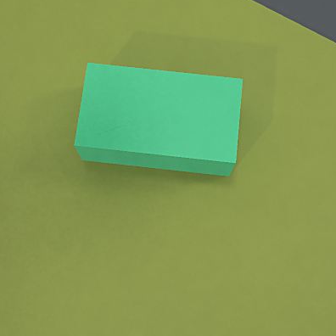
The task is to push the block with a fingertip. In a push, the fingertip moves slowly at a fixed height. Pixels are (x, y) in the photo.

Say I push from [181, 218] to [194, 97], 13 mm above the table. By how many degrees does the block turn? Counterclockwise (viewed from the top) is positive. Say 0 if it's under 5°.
42
